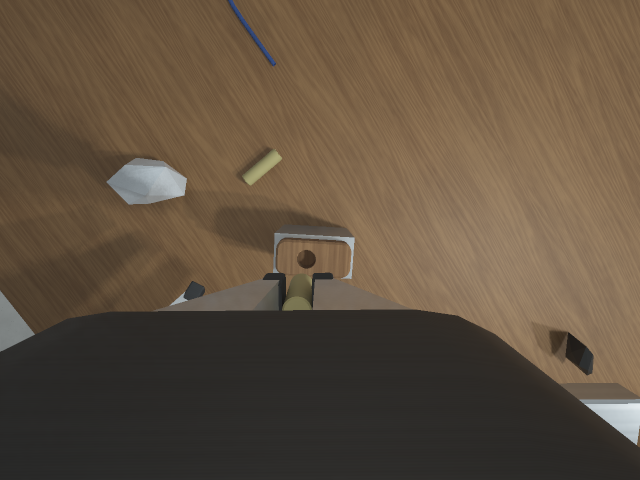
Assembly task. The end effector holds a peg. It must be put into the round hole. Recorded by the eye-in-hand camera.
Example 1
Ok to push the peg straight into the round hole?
Yes. It's lined up and straight, so guide it straight in.

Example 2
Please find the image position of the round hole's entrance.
(306, 259)

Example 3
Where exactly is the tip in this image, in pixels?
(301, 284)

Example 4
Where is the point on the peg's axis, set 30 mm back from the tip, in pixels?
(298, 302)

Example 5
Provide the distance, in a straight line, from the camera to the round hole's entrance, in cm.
24.2 cm

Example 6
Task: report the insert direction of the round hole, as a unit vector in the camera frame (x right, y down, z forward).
[-0.01, -0.14, 0.99]

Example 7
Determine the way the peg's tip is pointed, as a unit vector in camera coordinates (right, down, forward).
[-0.01, -0.14, 0.99]

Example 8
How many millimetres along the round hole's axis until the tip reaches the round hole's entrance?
Hard to tell when looking along the axis: probably 52 to 77 mm. A look from the side would settle it.

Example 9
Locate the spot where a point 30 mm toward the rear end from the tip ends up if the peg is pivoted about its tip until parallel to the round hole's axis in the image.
(298, 302)

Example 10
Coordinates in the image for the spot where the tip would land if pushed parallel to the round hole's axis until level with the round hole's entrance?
(306, 259)
